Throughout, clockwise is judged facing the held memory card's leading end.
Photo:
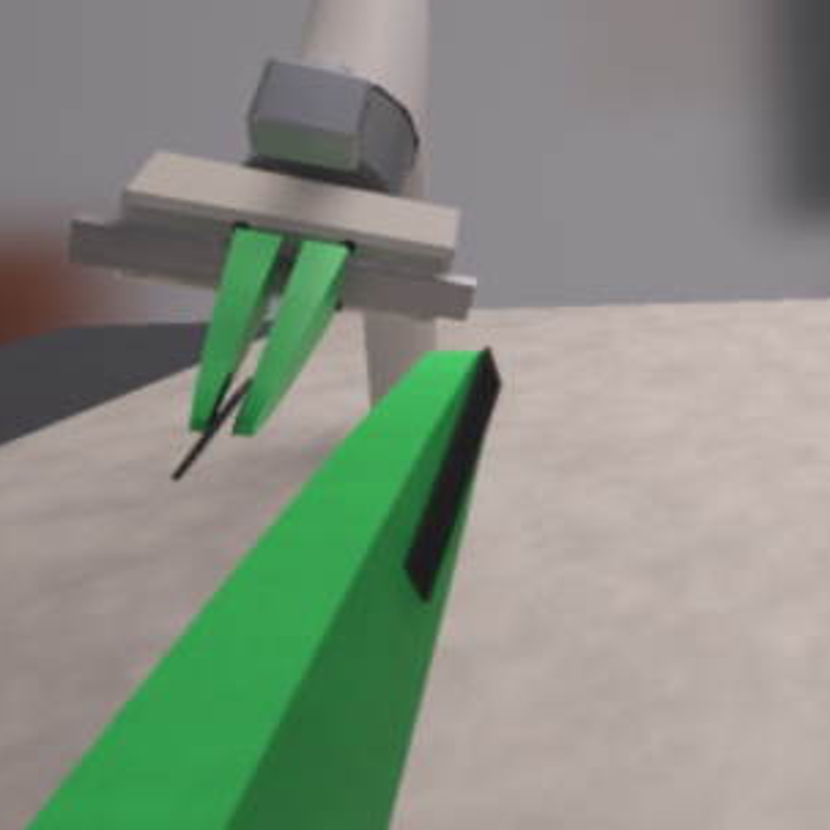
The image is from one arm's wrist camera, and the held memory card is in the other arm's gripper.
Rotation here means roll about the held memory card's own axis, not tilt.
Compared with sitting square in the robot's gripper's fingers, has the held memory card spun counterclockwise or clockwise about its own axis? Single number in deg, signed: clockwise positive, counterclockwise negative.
21

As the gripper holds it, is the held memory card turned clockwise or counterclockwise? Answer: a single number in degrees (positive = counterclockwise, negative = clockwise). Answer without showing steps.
-21
